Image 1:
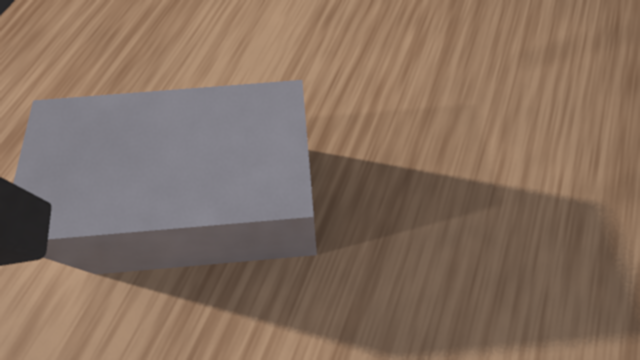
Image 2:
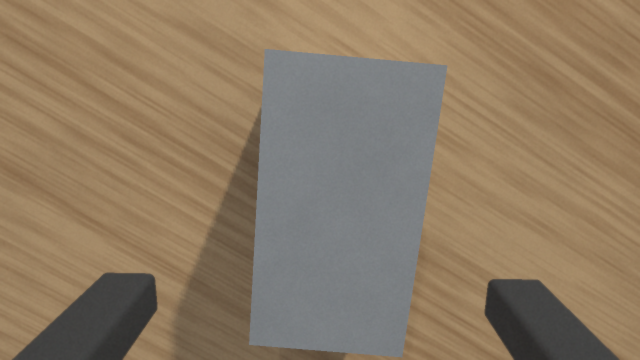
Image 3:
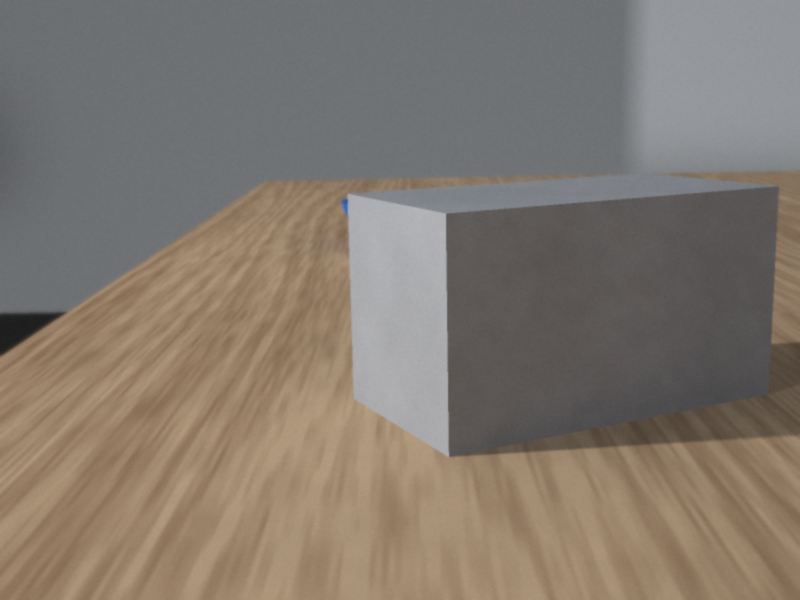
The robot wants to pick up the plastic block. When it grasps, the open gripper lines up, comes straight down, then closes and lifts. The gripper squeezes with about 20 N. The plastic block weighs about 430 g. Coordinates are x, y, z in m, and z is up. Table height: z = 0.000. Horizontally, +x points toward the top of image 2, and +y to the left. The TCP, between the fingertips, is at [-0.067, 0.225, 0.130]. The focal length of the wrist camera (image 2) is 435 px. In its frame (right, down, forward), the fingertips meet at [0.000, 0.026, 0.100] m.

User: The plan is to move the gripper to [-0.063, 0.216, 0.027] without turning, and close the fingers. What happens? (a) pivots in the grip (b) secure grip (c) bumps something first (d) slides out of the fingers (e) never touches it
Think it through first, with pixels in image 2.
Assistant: Open fingertips: [258, 173] and [423, 176]
Their height above the table: 0.027 m
Way in: clear.
The fingers overlap it by 0.038 m from their tips.
Width at the pads: 0.063 m
Once gripped, the pads press on it about 5° from head-on.
Weight: about 430 g
Center of mass: [337, 192], 0.007 m horizontally from the middle of where it's gripped
The pads can hold that.
Answer: b
